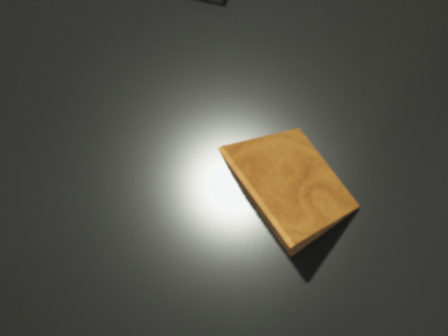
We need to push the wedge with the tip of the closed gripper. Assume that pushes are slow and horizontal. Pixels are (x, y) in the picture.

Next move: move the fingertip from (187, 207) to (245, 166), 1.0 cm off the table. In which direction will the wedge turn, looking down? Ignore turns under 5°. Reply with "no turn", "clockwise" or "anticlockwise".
clockwise
